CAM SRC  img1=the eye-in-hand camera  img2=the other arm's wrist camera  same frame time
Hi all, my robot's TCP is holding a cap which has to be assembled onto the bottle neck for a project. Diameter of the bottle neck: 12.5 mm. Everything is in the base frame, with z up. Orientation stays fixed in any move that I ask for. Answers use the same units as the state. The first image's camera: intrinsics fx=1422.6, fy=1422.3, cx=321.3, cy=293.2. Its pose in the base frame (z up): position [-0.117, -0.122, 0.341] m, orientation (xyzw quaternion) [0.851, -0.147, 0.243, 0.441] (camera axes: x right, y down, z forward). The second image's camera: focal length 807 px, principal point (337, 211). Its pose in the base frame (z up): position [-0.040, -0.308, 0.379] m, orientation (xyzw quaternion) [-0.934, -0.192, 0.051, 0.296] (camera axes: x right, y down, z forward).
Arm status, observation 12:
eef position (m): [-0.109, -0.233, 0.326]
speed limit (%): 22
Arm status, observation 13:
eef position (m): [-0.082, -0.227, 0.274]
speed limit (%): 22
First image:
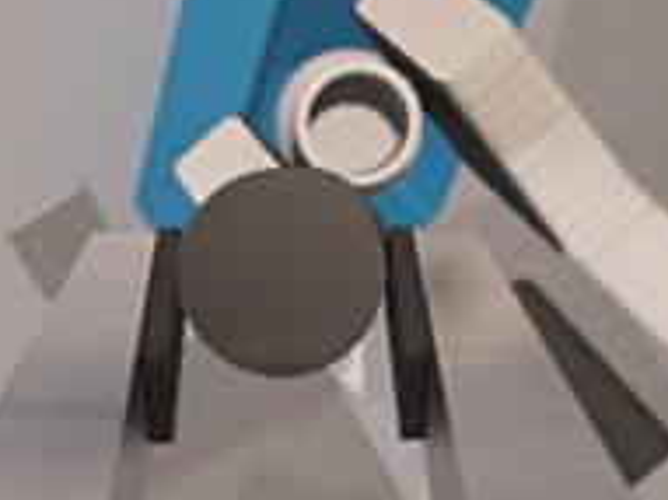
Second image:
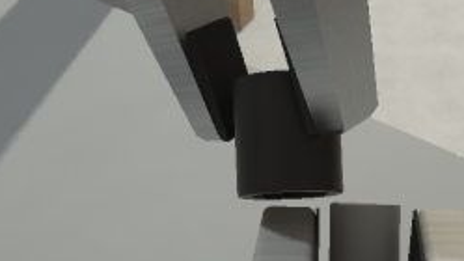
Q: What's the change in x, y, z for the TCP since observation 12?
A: [0.027, 0.006, -0.052]
